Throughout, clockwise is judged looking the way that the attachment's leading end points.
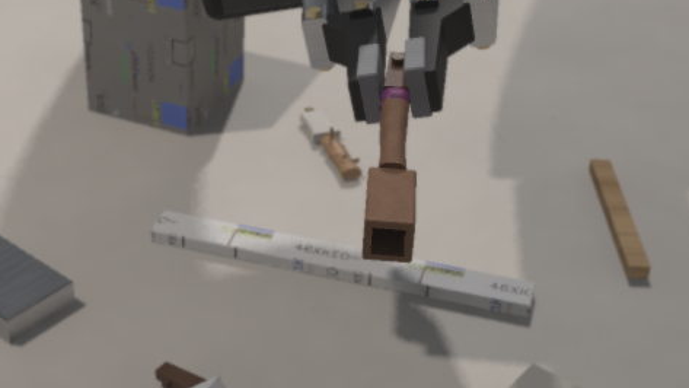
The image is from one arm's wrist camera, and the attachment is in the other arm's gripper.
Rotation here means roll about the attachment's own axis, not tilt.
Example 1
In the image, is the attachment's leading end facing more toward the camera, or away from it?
Toward
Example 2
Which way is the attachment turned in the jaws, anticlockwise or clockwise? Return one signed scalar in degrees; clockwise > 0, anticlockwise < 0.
-13
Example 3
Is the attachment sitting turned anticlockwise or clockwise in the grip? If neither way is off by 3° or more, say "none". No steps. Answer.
Anticlockwise
